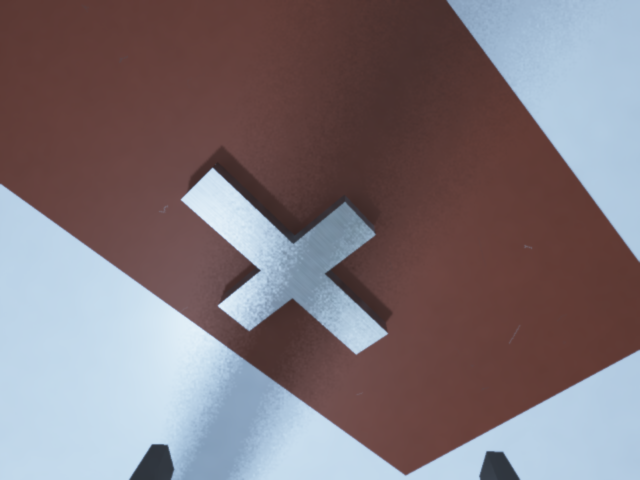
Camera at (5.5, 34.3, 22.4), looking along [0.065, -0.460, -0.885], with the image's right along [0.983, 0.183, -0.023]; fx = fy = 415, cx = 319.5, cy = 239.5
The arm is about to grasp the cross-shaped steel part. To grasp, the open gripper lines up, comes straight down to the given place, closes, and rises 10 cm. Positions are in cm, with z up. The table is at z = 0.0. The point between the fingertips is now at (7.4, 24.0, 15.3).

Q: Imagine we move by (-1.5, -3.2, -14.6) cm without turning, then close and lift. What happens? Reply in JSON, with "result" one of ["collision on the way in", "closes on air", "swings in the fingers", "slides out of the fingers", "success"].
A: {"result": "success"}

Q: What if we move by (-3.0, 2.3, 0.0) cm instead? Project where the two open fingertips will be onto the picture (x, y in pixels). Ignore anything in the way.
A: (49, 379) and (398, 386)

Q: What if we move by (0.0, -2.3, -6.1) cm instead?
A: (219, 357) and (416, 360)
